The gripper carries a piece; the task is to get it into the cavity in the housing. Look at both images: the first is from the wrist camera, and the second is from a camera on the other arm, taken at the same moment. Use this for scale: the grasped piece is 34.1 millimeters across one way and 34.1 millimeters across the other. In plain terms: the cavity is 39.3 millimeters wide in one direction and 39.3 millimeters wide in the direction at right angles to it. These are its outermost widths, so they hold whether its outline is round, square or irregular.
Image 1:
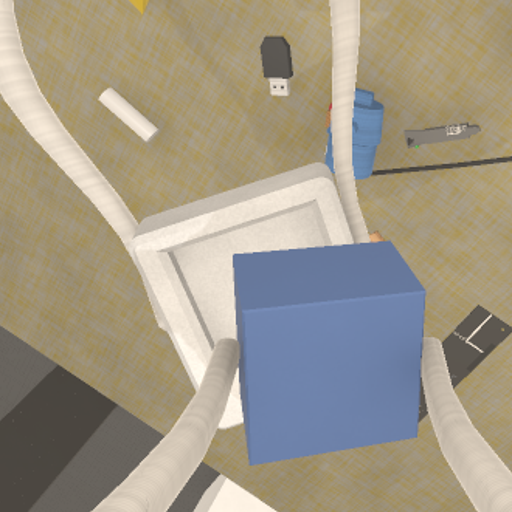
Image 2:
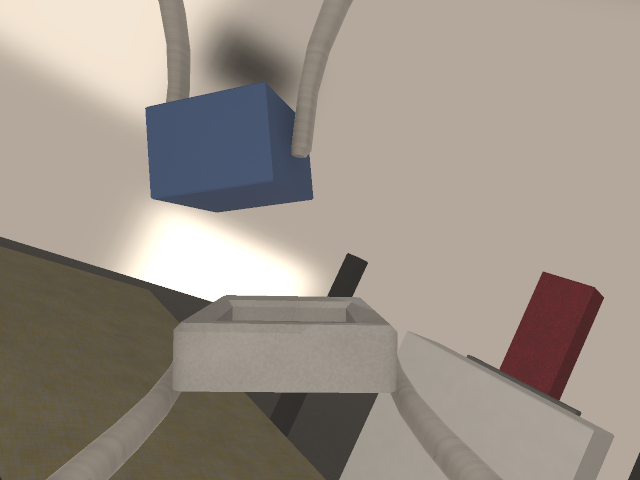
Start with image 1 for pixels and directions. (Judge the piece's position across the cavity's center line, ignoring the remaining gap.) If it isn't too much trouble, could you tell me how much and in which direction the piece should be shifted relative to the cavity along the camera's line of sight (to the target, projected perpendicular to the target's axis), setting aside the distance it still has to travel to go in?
10 mm away from the camera

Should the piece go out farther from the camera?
Yes

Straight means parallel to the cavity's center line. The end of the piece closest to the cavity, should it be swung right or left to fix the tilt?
It should be swung right.

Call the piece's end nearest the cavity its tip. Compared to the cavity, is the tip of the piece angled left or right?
Left.

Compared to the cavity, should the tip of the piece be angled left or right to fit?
Right.

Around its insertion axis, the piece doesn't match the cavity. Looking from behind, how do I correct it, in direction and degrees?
Counter-clockwise by 18°

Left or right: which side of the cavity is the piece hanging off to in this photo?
right
